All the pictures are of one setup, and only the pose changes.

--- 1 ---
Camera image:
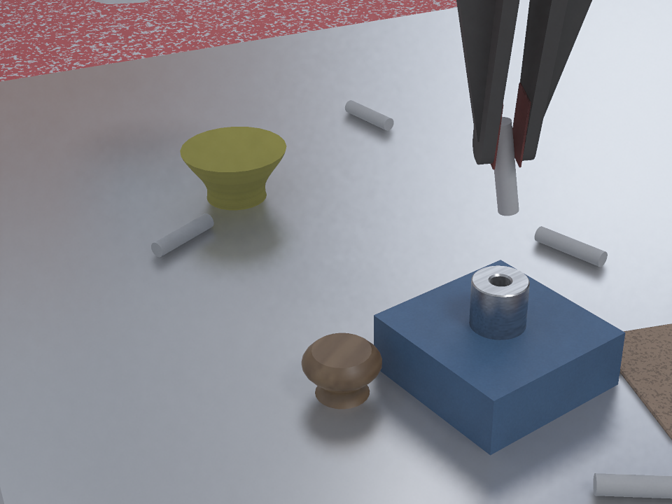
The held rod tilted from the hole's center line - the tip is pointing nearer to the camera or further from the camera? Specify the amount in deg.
2° further

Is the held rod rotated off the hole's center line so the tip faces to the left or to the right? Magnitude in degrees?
8° right

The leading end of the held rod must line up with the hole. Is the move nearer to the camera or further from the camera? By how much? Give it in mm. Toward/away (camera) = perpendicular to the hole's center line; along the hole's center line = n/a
4.1 mm further
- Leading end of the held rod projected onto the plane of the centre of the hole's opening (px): [503, 287]

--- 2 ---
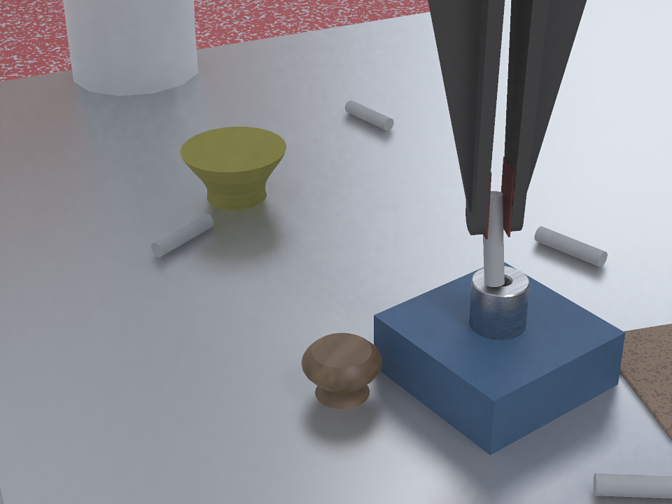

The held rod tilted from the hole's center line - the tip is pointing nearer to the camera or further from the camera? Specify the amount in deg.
7° nearer

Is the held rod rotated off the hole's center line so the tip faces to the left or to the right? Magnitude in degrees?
5° right

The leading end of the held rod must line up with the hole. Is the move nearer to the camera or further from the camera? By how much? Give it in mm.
2.8 mm further
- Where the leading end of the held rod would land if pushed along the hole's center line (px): [494, 284]

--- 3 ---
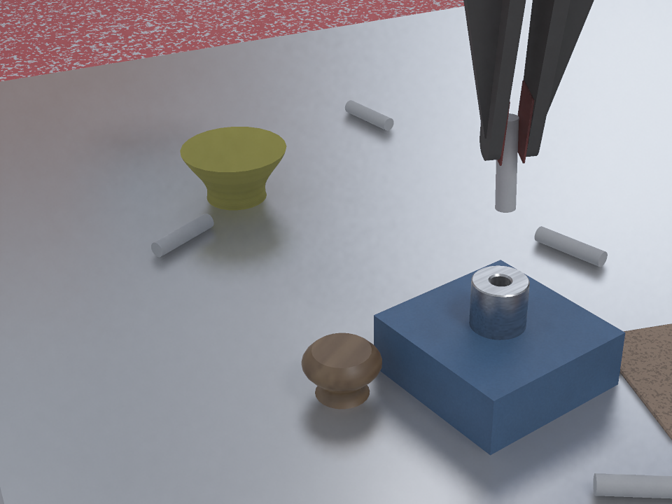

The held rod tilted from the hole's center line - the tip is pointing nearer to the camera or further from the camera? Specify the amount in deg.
2° nearer

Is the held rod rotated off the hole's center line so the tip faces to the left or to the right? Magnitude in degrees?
2° right

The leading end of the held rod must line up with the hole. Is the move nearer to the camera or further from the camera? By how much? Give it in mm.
0.0 mm
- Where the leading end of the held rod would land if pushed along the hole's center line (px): [500, 280]

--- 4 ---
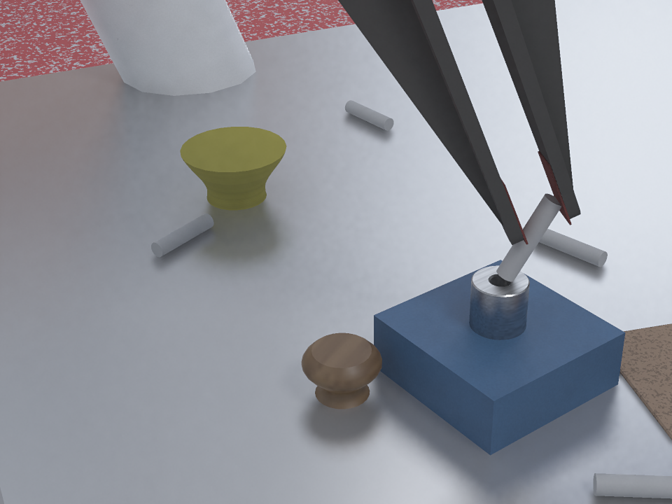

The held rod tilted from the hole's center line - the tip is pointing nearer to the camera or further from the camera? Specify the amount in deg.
7° nearer

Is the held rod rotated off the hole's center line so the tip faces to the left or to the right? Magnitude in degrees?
26° left

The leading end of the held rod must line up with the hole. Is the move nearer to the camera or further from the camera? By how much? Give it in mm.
0.5 mm nearer
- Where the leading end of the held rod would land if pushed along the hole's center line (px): [504, 279]

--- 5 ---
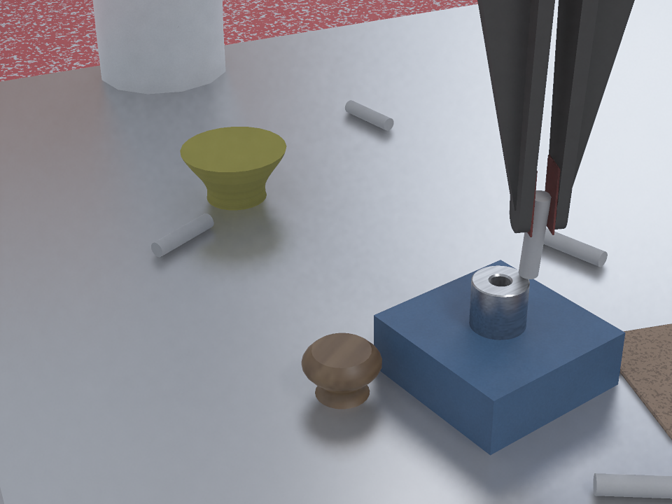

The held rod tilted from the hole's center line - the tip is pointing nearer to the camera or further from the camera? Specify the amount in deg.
5° further

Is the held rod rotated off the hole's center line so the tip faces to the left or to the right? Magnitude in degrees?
3° left

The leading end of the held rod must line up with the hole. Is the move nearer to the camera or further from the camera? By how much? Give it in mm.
4.8 mm nearer
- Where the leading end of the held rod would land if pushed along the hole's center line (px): [528, 274]

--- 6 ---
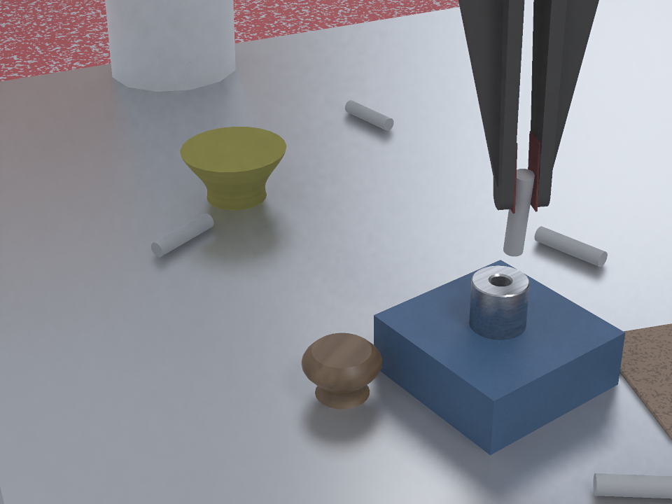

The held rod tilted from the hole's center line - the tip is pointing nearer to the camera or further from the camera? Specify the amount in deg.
8° further

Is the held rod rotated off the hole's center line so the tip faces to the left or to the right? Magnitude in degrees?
3° left

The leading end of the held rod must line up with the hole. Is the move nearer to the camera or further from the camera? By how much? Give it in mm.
7.9 mm nearer
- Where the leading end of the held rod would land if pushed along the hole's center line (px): [511, 268]

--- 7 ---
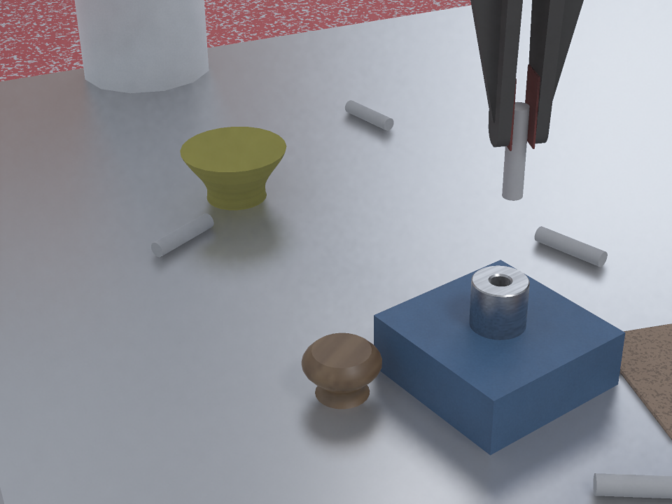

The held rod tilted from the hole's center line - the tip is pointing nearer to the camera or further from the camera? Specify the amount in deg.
0°

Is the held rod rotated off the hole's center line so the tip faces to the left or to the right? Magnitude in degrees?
0°

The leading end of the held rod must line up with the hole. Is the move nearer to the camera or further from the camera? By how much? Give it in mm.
3.2 mm nearer
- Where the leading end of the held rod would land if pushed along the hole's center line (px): [506, 275]

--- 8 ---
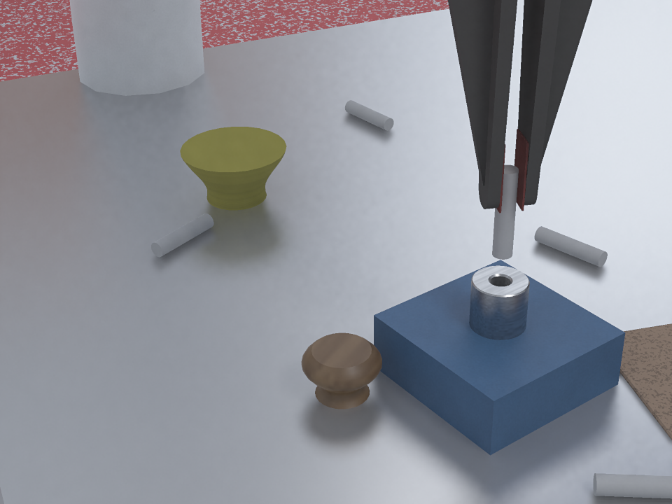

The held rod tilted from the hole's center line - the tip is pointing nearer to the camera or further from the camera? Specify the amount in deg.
0°

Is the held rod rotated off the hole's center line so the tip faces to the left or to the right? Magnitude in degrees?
0°

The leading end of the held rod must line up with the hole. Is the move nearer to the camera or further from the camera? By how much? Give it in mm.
0.0 mm
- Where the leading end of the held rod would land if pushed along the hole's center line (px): [500, 280]
